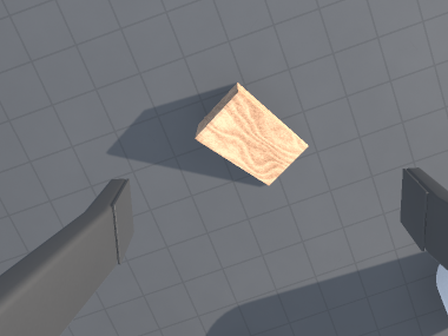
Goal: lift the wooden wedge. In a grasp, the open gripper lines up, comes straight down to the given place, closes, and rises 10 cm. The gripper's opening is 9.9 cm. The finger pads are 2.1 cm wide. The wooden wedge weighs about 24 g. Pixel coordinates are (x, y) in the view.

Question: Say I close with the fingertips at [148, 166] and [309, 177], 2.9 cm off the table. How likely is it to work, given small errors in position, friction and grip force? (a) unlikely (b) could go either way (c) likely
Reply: a
